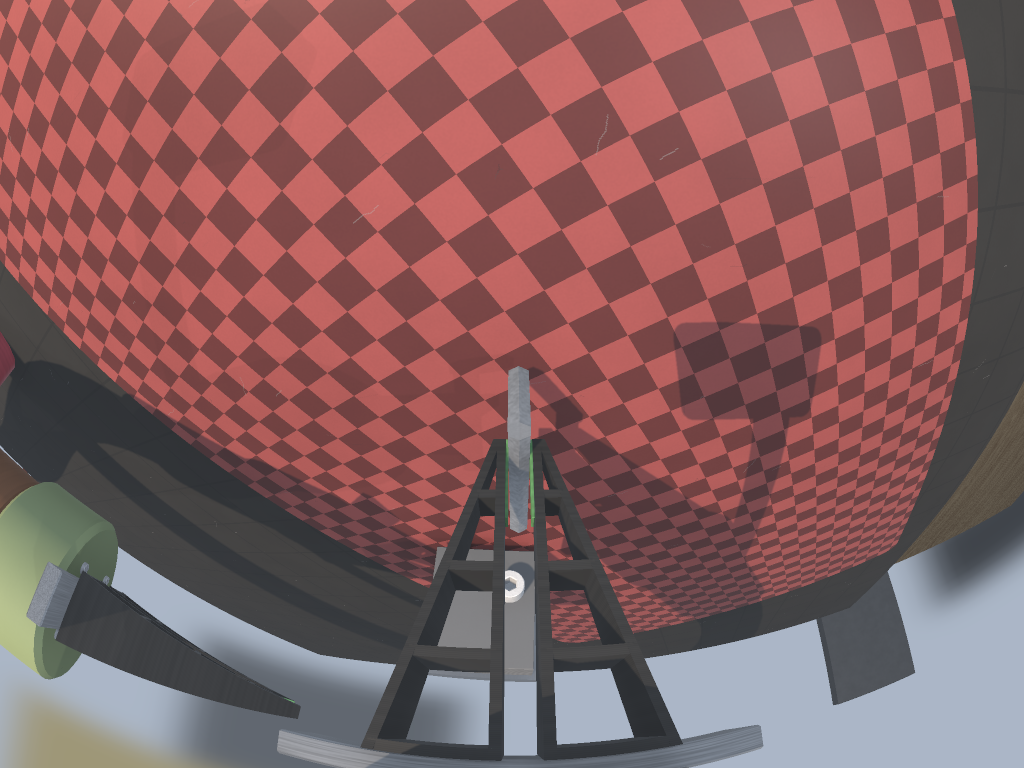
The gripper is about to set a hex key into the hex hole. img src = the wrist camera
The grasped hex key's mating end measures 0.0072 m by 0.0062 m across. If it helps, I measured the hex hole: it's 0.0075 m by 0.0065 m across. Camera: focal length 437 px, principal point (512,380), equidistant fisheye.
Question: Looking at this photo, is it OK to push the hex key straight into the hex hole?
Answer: No. Swing the hex key's tail end 2.6° toward the camera, pivoting on its tip. Twist it 2.2° clockwise, as seen from its tail end. Shift the hex key 4 mm left and 1 mm away from the camera. Then push it straight in.

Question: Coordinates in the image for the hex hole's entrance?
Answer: (509,583)

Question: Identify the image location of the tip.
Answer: (518,525)

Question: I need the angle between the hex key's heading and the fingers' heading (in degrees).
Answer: 92.6°

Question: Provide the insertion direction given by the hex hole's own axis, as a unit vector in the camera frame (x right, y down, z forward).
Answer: [0.00, 0.72, 0.69]

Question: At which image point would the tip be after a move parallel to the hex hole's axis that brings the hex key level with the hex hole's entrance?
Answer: (517,584)

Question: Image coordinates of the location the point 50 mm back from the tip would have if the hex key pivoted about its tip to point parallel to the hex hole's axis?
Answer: (520,443)
